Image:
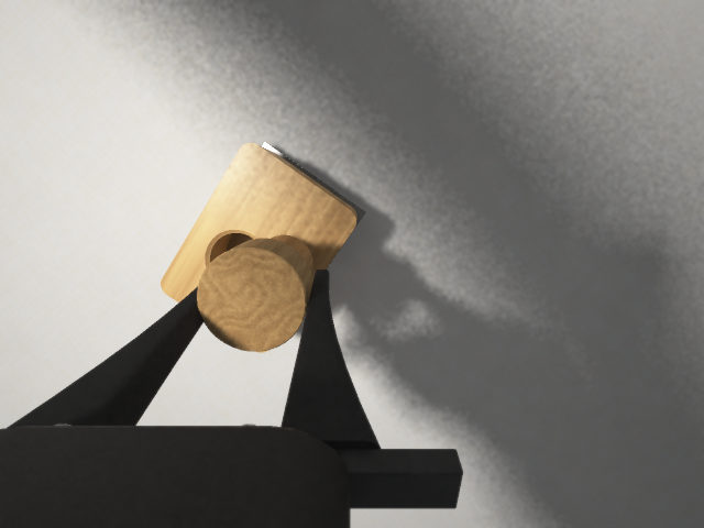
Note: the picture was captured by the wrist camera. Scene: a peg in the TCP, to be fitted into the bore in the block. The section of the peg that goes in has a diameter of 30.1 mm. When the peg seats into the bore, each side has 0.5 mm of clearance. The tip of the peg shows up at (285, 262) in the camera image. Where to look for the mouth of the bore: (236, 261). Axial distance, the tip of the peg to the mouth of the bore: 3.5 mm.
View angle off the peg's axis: 16°
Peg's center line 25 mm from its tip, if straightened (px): (273, 273)
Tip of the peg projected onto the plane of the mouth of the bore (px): (286, 261)
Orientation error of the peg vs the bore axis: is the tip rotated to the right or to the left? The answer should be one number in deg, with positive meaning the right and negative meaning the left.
-1
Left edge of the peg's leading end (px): (256, 262)
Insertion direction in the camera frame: [0.02, -0.20, 0.98]
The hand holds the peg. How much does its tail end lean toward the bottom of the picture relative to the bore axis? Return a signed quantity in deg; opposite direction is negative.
1
